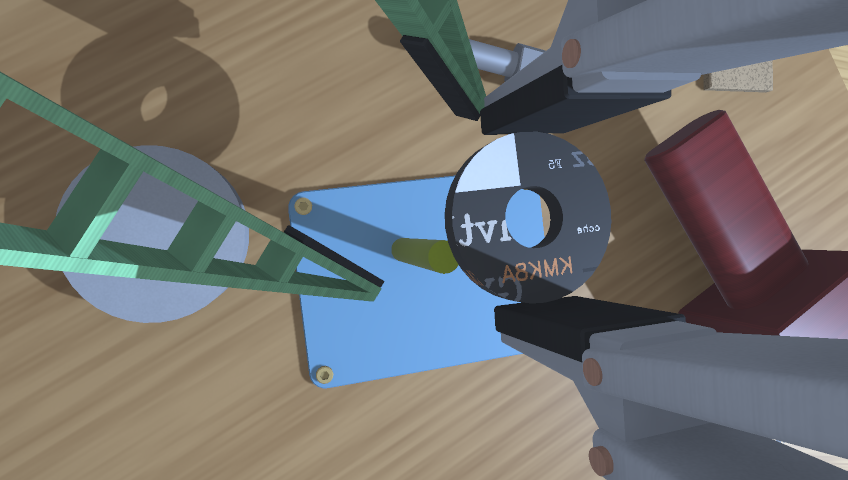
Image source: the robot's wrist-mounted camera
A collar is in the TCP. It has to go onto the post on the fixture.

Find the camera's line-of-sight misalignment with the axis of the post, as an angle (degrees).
16 degrees
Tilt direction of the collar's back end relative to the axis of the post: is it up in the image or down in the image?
up
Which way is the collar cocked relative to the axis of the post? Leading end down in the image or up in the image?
down
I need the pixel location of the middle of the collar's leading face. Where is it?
(523, 218)
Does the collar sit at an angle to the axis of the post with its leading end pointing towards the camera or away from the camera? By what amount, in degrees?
towards, 1 degree
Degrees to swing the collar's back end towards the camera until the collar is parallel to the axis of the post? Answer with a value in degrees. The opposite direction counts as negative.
1
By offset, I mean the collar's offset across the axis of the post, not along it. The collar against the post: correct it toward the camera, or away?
toward the camera
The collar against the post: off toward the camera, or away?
away
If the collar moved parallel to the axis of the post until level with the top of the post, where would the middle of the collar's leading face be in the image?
(500, 220)
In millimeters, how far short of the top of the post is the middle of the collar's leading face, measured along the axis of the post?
15.2 mm
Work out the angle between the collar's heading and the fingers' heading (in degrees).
5 degrees
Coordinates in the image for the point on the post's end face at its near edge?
(428, 256)
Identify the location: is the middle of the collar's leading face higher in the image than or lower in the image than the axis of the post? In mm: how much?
higher, 10.5 mm
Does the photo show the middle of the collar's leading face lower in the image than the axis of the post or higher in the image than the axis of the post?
higher
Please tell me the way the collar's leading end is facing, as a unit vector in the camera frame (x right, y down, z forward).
[-0.22, 0.03, 0.98]
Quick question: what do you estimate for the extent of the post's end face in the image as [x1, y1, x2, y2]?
[428, 240, 460, 273]
